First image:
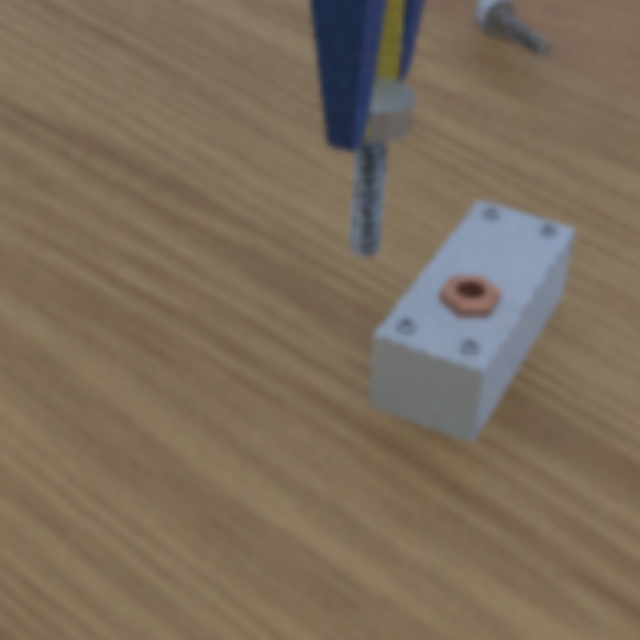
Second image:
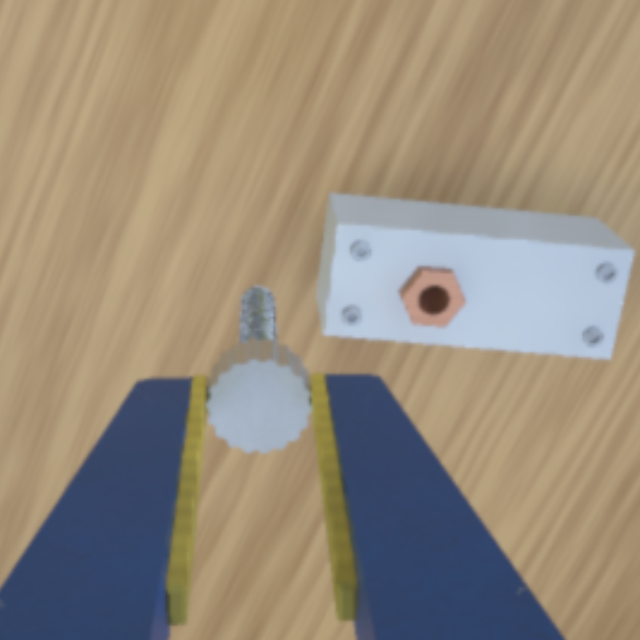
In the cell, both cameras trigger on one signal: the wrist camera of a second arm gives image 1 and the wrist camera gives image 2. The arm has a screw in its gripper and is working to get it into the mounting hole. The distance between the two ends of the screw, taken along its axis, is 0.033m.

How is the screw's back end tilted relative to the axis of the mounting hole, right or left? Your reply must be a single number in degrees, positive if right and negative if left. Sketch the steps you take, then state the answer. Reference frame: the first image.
Tip at (364, 249)
30 mm back along its center line: (374, 108)
If it were straight, that would be at (374, 108)
The difference has a component of 0.0 px right
At about 5.61 px/mm, that's 0.0 / 5.61 = 0.0 mm
Its back end leans asin(0.0 / 30) = 0° that way
Answer: 0

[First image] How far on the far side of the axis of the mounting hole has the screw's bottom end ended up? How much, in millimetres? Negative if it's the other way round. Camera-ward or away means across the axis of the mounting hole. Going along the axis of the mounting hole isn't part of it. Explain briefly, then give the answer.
The first image: tip at (364, 249), mounting hole at (471, 289)
The second image: tip at (257, 301), mounting hole at (433, 300)
Let g be the gap along the axis, d the offset away from the first image's camera, and s the offset to the right in the first image
s ≈ -23.1 mm
In the first image it looks 5.0 mm out along the axis: 0.82 g + 0.57 d + 0.03 s = 5.0
In the second image it looks -27.5 mm across the axis (right is positive): 0.98 d - 0.22 s = -27.5
Solving: g = 30.1 mm, d = -33.2 mm
Answer: -33.2

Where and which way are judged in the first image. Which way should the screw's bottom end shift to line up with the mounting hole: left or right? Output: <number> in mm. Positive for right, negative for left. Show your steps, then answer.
Tip at (364, 249), mounting hole at (471, 289)
Gap along the axis ≈ 30.2 mm
Pushed straight in, it lands at (356, 370)
Its miss has a component of 105.5 px left
Scale that way ≈ 4.58 px/mm
Offset = 105.5 / 4.58 = 23.0 mm
Answer: +23.0
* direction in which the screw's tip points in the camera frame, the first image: [-0.10, 0.76, 0.64]
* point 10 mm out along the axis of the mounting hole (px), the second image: (444, 321)
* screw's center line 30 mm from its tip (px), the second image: (259, 395)
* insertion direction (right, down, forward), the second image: [-0.02, -0.24, 0.97]
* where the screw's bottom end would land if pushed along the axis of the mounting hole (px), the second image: (256, 237)
